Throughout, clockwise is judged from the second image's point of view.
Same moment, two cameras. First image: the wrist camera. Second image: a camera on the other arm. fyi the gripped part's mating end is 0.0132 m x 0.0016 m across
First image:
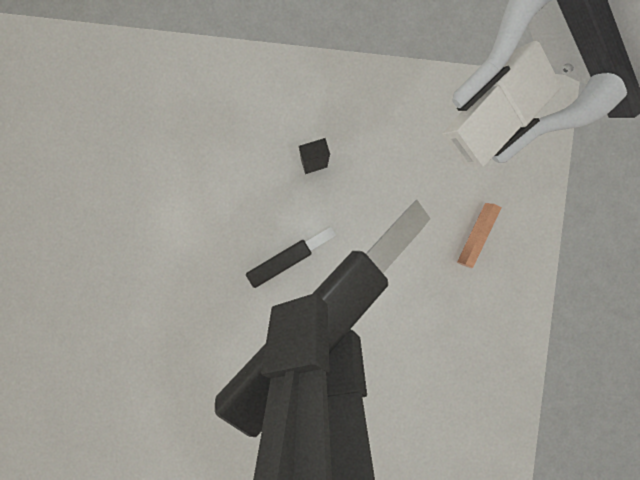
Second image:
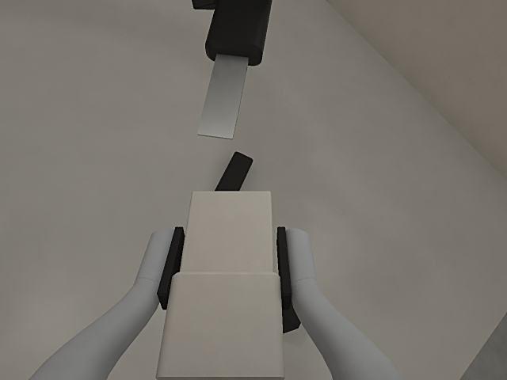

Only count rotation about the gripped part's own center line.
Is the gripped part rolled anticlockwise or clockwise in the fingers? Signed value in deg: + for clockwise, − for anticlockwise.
22
